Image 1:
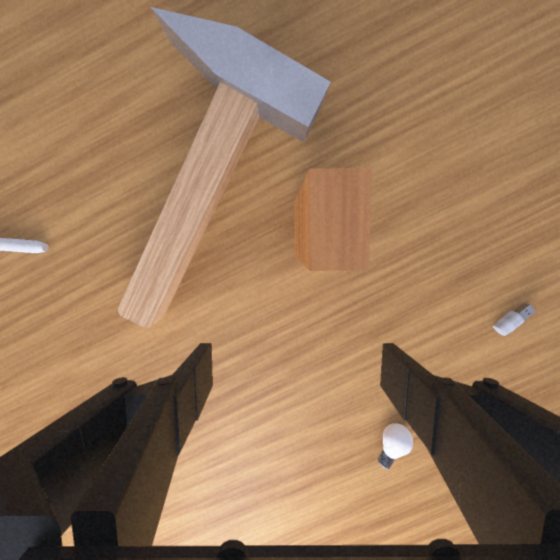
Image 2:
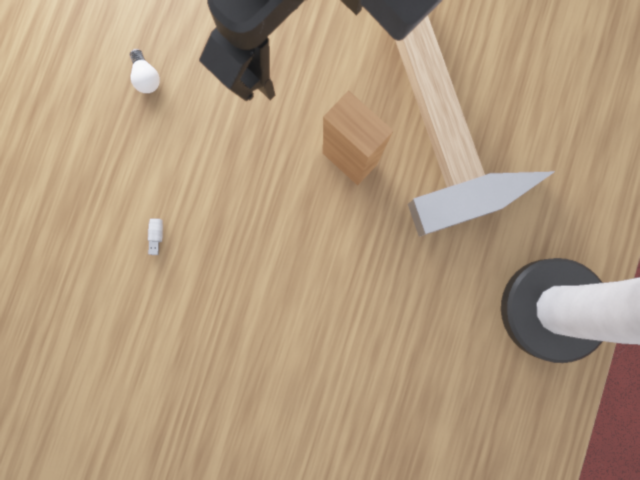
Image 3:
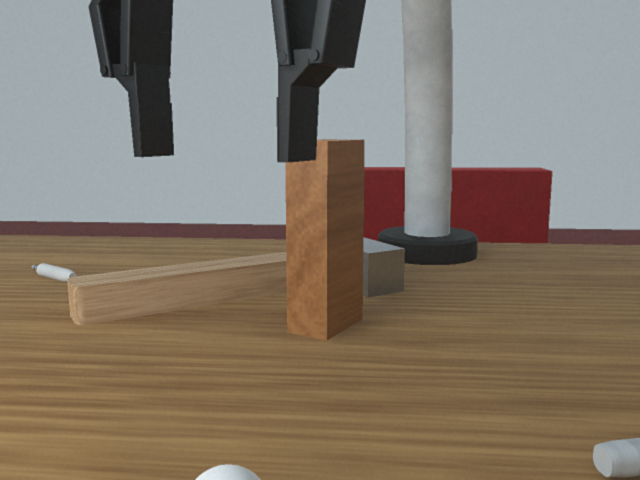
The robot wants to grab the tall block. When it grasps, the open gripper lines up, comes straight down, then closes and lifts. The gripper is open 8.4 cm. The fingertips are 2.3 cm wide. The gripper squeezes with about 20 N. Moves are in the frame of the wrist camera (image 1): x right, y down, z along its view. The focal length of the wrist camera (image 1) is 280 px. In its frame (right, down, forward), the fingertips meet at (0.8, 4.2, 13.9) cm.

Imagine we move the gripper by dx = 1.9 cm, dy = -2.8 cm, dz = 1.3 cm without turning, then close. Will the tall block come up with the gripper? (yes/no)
no
